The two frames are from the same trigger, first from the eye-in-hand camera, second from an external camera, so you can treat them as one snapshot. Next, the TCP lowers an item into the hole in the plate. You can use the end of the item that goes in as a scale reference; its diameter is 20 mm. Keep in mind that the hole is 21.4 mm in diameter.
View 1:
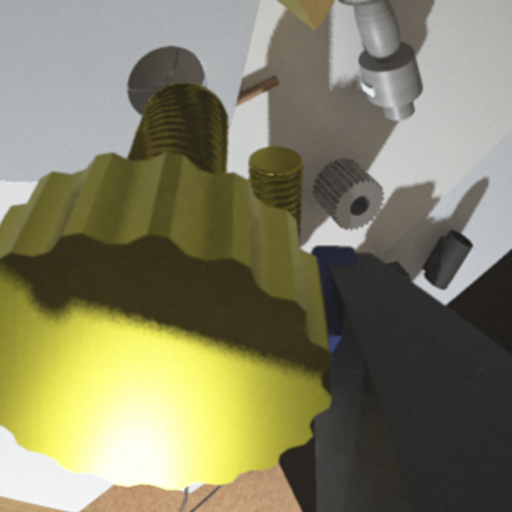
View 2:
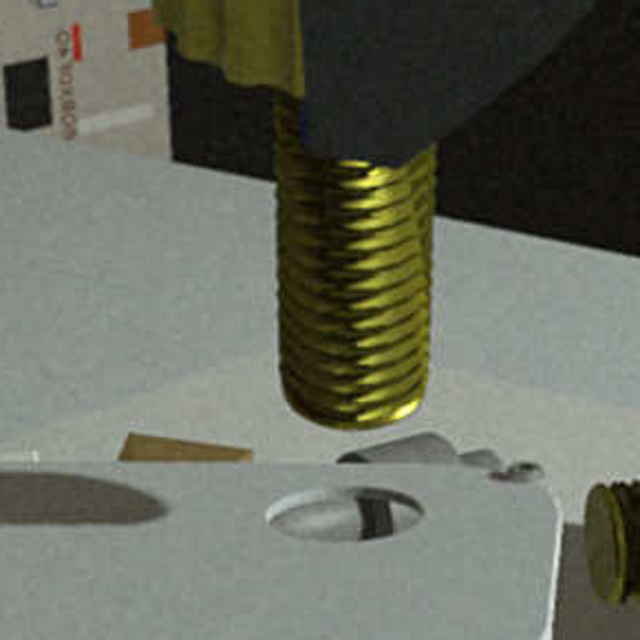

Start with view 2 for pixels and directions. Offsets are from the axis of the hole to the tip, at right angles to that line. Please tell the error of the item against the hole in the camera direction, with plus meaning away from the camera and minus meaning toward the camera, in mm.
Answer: -1.4 mm
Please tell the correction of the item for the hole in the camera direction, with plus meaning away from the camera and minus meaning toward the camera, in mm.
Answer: +1.4 mm
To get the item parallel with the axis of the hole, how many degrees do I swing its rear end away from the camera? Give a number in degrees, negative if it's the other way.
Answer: 23
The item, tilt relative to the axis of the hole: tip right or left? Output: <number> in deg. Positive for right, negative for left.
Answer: -1
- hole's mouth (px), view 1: (167, 85)
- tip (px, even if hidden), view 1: (185, 119)
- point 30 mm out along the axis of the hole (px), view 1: (209, 132)
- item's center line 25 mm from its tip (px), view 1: (176, 172)
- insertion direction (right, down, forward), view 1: [-0.27, -0.66, 0.70]
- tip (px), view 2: (353, 385)
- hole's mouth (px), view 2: (344, 513)
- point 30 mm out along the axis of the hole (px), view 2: (337, 301)
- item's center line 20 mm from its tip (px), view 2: (354, 267)
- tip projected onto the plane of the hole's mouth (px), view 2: (357, 516)
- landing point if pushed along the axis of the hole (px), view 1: (162, 91)
